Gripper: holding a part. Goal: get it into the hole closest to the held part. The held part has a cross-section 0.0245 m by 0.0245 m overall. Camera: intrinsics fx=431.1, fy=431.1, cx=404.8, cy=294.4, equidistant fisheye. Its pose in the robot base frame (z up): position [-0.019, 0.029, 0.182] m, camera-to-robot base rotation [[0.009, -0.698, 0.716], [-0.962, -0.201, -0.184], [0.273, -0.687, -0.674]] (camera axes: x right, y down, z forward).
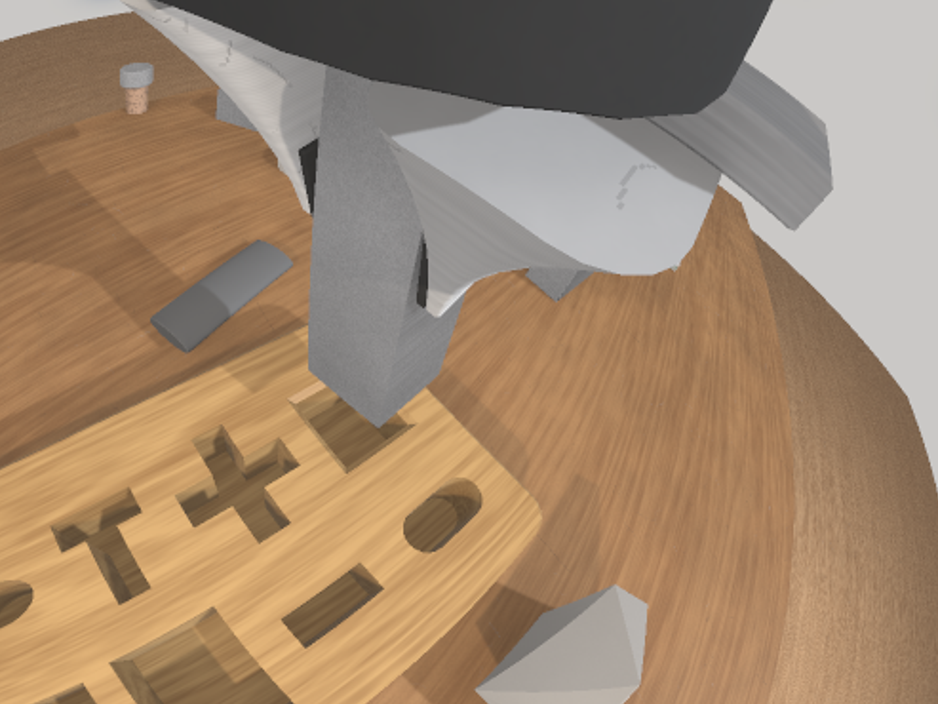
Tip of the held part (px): (374,373)
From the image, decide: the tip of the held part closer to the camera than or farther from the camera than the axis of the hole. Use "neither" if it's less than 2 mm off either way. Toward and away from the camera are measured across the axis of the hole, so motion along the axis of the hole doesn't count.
neither
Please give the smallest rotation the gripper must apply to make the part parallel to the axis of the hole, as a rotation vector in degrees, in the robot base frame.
[6, -6, 0]
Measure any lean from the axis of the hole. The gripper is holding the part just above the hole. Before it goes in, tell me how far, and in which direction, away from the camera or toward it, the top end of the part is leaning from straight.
4 degrees, away from the camera
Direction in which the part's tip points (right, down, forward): [-0.17, 0.77, 0.62]
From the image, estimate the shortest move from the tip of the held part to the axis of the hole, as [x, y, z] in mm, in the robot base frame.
[1.2, 1.3, 0.0]
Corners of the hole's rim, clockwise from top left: (295,400), (358,365), (409,422), (347,465)
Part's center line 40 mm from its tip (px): (397,244)
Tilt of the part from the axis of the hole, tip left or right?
Right
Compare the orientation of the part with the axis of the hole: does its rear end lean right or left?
Left
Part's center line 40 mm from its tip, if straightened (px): (419,260)
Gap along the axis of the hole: 23.9 mm
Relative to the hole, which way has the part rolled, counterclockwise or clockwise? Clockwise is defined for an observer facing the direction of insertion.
Counterclockwise
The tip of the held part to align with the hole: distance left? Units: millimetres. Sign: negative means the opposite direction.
1.6
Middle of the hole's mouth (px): (353,412)
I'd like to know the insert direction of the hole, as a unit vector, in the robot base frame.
[0.00, 0.00, -1.00]
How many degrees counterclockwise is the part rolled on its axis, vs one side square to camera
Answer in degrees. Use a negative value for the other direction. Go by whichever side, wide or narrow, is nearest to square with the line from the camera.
-34
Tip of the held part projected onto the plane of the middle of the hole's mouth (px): (357,416)
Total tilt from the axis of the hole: 8°
